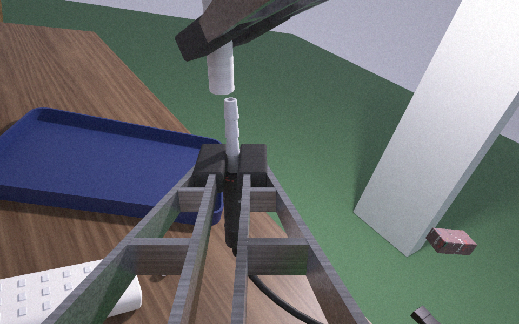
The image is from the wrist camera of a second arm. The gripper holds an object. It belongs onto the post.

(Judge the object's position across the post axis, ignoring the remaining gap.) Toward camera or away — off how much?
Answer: 6.6 mm away from the camera.
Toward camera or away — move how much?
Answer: 6.6 mm toward the camera.
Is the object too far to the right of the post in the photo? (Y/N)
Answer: N
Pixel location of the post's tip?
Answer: x=230, y=99
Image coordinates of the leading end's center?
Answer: x=222, y=90
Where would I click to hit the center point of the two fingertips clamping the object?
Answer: x=214, y=39
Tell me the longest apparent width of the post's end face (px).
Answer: 12 px
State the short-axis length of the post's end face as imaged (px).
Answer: 4 px
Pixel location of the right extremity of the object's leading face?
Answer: x=234, y=89
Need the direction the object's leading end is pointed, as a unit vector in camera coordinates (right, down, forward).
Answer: [-0.01, 0.82, 0.58]
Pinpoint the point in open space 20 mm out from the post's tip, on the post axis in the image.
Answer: x=227, y=27
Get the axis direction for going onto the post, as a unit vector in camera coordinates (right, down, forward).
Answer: [0.00, 0.86, 0.51]
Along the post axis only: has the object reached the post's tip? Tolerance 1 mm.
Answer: yes
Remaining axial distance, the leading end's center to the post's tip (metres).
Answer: 0.0006 m
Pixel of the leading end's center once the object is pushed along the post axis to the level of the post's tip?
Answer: x=222, y=92
